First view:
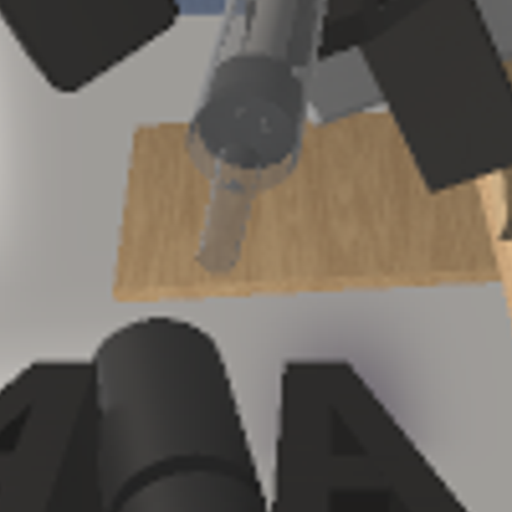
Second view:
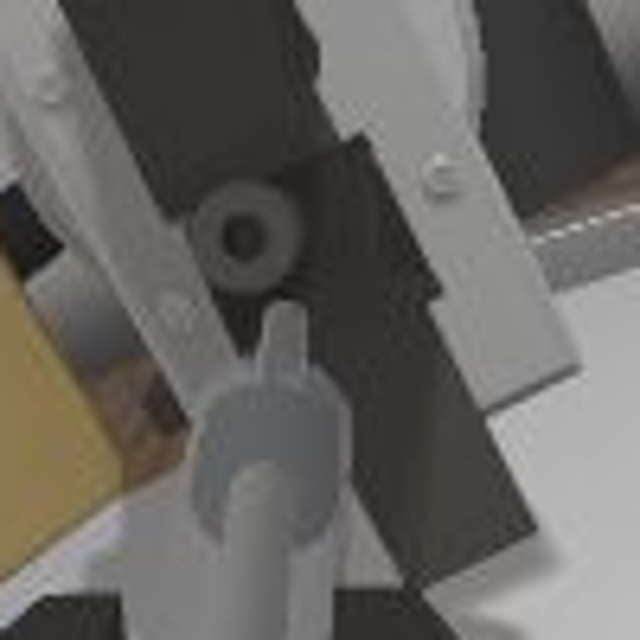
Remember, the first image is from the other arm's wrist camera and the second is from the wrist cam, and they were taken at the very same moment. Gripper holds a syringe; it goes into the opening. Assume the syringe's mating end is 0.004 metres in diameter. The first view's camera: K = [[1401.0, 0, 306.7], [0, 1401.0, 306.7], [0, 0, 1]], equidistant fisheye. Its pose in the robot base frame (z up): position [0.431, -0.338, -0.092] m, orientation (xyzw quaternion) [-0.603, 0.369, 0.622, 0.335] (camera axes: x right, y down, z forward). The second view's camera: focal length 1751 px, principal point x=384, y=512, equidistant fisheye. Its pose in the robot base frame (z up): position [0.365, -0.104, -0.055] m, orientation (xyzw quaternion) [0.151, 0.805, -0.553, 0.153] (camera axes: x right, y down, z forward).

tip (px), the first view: x=217, y=259
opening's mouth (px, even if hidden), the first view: x=155, y=378
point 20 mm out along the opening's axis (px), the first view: x=128, y=249
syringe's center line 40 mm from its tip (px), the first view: x=268, y=37
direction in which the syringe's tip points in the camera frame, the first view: [-0.08, 0.62, -0.78]
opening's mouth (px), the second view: x=243, y=237
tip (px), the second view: x=286, y=319
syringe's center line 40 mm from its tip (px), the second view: x=251, y=599
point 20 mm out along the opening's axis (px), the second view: x=222, y=246
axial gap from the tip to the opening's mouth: 19.8 mm
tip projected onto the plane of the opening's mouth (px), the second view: x=298, y=301
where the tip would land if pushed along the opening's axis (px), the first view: x=259, y=386

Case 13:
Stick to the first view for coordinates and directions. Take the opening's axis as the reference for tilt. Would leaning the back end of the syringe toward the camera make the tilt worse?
Yes

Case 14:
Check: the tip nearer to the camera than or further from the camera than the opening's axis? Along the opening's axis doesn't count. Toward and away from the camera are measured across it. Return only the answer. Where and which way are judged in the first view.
further

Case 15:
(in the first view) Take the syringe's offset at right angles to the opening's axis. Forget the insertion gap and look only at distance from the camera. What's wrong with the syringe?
Too far from the camera.

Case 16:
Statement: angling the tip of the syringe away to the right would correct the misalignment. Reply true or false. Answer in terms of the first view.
true

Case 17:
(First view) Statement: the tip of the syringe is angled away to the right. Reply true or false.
false
